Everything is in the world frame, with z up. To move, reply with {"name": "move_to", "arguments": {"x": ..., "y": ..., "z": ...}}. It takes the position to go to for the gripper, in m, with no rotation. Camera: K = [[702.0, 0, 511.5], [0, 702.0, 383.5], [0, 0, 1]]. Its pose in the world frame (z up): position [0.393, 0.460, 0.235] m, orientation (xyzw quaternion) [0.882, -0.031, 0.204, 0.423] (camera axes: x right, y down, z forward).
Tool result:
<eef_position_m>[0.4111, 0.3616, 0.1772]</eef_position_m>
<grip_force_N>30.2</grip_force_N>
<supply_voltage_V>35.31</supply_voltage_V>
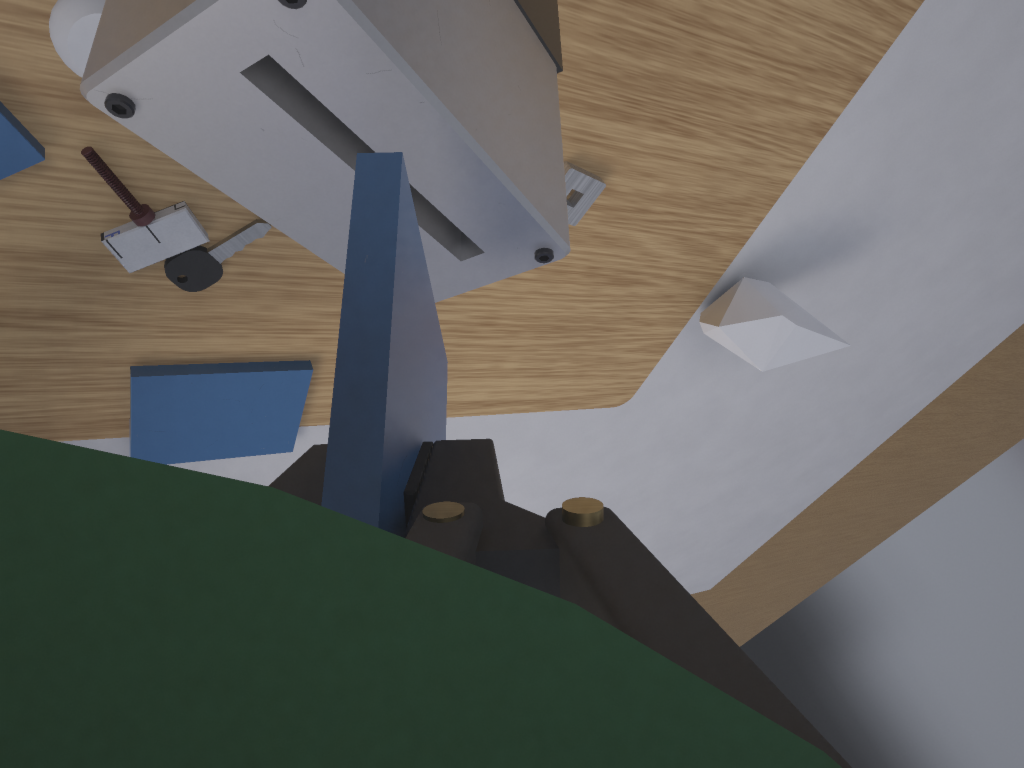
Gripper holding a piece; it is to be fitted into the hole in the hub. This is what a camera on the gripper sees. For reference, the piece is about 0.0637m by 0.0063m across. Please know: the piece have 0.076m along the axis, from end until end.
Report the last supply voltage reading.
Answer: 35.31 V
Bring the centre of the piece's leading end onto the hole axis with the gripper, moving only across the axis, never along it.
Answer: {"name": "move_to", "arguments": {"x": 0.4053, "y": 0.3590, "z": 0.1744}}
